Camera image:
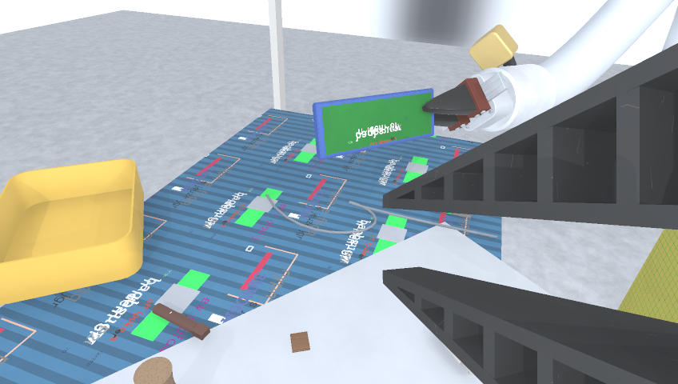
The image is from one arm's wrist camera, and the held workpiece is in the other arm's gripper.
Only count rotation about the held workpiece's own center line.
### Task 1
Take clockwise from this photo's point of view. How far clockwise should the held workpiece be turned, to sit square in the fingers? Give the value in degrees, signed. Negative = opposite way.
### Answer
-31
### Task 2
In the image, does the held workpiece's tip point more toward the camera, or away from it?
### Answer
Toward
